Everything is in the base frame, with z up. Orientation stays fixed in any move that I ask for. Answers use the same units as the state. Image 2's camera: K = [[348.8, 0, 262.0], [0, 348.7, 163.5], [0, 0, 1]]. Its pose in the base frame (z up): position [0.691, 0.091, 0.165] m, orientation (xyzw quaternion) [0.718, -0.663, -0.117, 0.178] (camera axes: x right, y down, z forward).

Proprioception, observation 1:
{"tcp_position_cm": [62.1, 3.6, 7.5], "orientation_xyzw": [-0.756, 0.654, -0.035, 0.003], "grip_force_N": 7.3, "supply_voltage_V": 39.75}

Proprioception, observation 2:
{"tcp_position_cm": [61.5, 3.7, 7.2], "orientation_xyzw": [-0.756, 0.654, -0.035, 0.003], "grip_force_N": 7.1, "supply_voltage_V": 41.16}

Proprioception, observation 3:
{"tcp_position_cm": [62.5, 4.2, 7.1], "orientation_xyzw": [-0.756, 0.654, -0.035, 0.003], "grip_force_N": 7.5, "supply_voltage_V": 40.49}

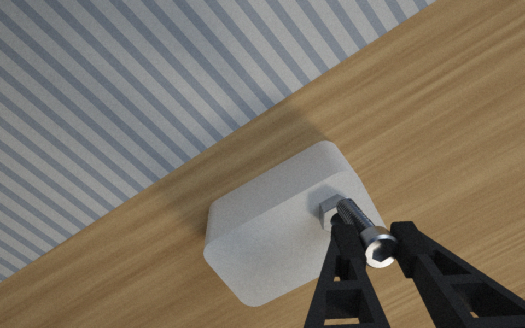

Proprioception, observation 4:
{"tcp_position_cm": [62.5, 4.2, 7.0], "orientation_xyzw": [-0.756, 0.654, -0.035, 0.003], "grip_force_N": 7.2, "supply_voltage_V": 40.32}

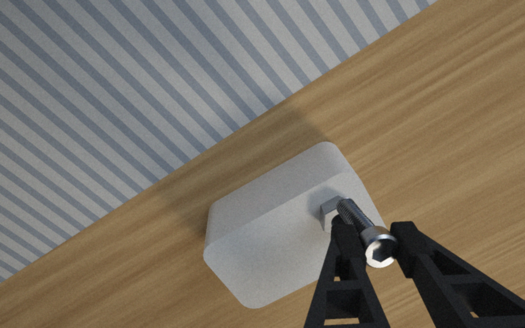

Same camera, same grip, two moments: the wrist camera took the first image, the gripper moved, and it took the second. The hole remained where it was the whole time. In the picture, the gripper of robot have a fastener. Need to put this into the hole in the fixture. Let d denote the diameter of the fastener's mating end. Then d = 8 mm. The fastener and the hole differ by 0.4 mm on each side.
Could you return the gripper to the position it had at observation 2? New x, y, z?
[61.5, 3.7, 7.2]
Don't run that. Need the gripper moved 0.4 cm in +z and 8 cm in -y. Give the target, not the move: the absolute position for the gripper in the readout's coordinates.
[62.5, -3.8, 7.4]
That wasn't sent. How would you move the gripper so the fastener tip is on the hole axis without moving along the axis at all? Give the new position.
[61.5, 4.1, 7.0]
